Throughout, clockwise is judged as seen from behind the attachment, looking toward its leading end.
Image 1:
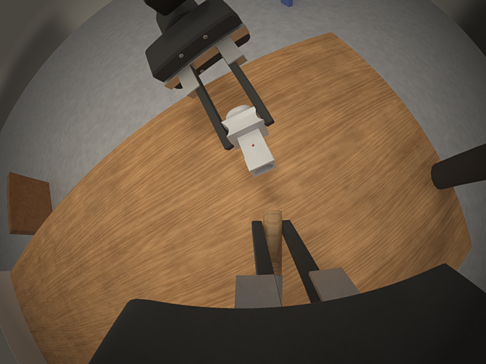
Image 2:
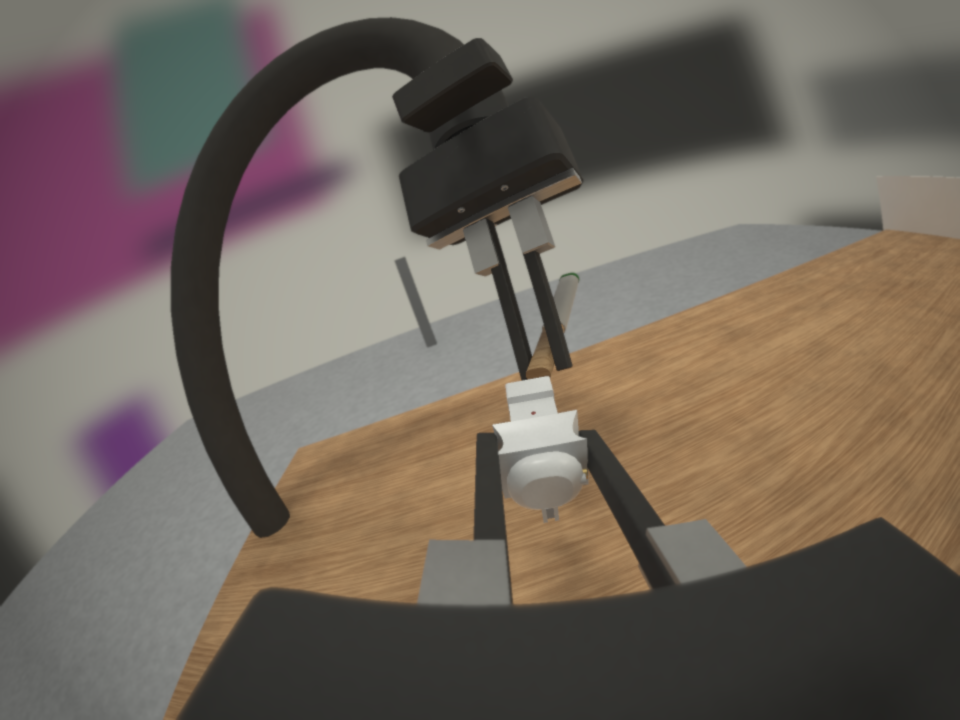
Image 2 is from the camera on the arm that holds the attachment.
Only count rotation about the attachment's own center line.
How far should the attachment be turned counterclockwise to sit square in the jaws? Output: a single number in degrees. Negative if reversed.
-11.1
